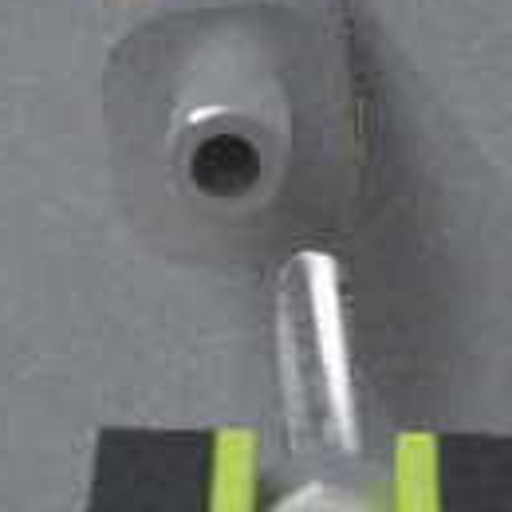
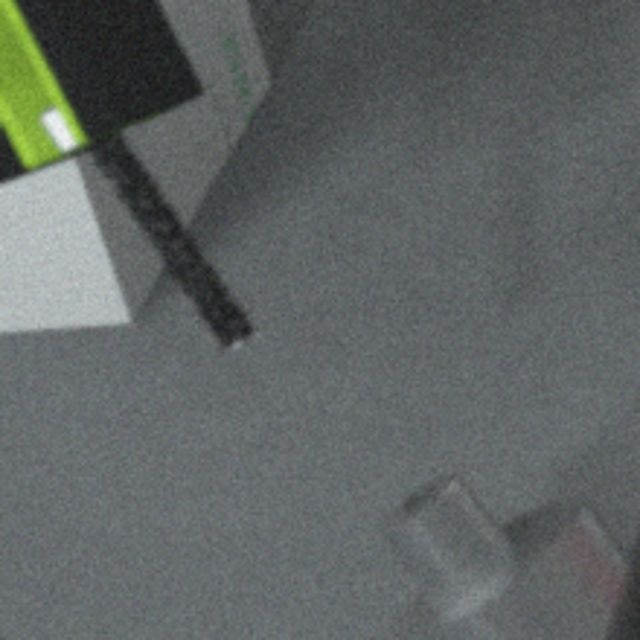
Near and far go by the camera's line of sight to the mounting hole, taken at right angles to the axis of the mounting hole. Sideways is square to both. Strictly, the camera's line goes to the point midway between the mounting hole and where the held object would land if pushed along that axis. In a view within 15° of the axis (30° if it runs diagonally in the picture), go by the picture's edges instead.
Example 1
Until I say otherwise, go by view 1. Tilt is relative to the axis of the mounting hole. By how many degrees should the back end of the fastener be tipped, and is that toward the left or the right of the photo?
3°, toward the left.
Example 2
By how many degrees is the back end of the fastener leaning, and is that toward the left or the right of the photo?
3°, toward the right.
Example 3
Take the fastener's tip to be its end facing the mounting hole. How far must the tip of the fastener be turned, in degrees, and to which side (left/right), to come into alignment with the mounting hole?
3 degrees, right
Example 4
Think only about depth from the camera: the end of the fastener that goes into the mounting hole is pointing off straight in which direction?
Toward the camera
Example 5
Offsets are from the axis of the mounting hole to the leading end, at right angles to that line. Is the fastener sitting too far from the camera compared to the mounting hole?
No
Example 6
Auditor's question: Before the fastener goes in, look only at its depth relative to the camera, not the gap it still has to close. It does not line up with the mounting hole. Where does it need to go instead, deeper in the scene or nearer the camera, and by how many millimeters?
Deeper in the scene, 1.2 mm
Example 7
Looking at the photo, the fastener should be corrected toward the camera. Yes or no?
No
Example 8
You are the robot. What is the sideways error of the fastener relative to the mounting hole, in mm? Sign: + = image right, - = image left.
+7.1 mm
